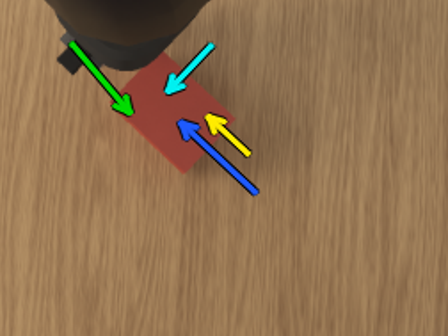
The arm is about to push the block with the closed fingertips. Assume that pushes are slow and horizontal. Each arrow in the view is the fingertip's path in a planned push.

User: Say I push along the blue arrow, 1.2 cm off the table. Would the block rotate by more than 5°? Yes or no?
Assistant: No
